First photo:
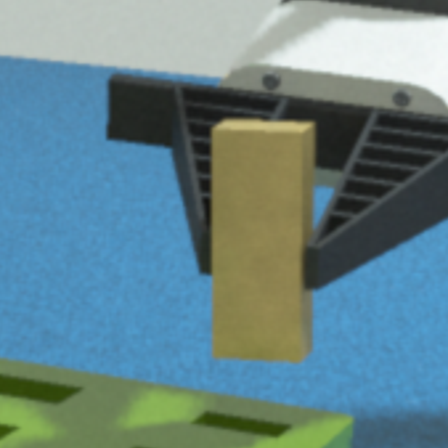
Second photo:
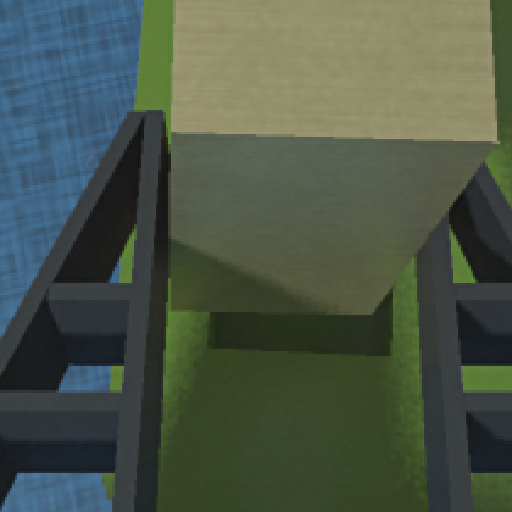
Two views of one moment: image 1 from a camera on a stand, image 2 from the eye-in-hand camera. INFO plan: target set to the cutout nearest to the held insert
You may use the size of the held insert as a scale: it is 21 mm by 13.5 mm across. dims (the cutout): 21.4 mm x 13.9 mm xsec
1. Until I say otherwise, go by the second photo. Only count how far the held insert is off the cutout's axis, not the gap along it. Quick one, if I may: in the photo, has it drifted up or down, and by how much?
Up, 1 mm
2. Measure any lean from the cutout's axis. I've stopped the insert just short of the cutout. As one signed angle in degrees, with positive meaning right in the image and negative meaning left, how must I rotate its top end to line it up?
-5°
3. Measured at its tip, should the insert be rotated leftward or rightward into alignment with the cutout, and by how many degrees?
Rightward, 5°
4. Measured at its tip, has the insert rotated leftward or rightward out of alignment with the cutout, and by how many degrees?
Leftward, 5°
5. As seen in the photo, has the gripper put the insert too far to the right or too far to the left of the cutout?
It has put it too far to the left.
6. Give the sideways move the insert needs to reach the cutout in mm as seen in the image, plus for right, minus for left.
+3 mm
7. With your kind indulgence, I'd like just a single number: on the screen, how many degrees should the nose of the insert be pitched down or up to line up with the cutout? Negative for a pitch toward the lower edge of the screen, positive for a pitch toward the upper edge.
+2°
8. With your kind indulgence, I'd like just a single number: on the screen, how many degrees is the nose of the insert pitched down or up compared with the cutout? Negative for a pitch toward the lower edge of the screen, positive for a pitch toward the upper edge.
-2°
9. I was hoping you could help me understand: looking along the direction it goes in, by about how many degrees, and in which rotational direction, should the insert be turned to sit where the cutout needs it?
3° clockwise
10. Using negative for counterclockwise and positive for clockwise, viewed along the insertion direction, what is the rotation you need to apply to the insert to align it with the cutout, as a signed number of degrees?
+3°
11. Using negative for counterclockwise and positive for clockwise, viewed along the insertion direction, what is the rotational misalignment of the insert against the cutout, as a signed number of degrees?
-3°
